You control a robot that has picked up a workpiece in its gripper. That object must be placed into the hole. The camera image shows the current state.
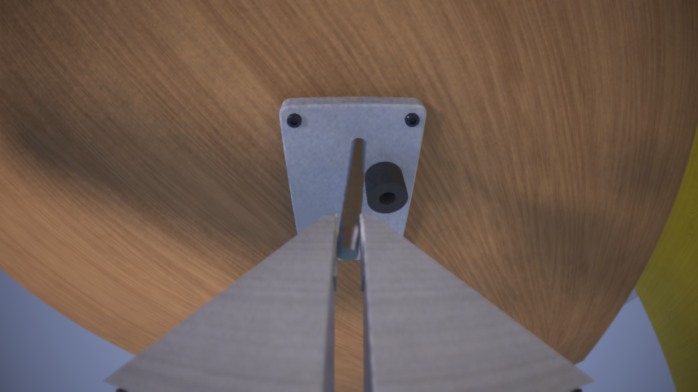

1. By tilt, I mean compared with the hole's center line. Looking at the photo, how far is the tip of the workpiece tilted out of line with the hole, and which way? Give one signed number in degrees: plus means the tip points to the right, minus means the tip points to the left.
7.0°
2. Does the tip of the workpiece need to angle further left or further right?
Further left
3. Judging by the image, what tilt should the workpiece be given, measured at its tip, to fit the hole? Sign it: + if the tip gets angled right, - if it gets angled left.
-7.0°
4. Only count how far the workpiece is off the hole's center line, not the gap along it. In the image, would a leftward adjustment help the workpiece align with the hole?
No
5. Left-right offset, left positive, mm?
6.7 mm
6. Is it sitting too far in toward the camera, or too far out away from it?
Too far in toward the camera
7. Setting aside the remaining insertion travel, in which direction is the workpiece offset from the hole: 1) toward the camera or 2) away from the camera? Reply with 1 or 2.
1
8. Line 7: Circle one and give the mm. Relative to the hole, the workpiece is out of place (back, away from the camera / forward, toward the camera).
Forward, toward the camera, 27.3 mm
